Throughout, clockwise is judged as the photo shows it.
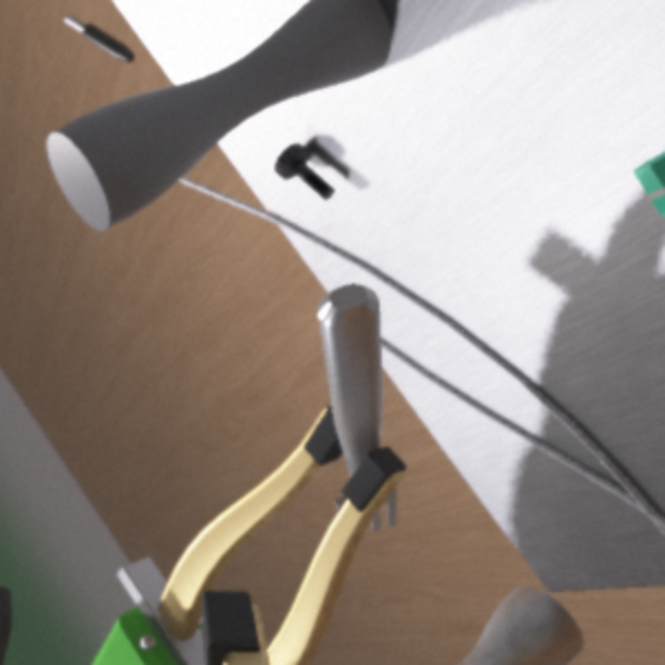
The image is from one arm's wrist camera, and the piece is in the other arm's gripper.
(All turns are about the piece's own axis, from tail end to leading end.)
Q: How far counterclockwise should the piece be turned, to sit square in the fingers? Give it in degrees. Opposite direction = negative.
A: 22

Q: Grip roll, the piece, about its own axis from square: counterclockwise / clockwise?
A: Clockwise
